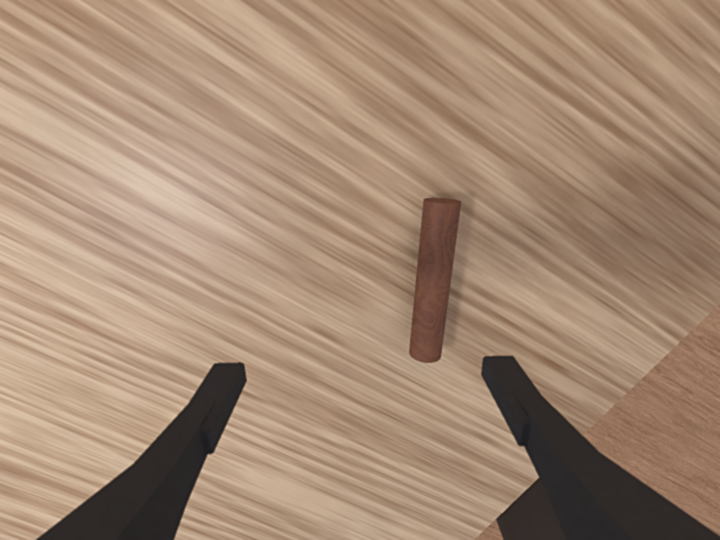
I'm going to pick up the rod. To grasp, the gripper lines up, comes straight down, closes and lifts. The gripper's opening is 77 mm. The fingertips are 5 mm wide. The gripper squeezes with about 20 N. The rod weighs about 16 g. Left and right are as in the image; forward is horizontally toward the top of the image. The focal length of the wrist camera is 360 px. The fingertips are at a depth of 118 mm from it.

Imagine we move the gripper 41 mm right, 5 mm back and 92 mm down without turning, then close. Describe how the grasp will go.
It's held firmly, and lifts cleanly.

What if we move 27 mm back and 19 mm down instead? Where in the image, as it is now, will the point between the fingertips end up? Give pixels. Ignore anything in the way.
(362, 397)

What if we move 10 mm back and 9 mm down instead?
(363, 377)

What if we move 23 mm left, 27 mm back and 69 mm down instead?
(317, 335)

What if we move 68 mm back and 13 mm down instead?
(362, 486)
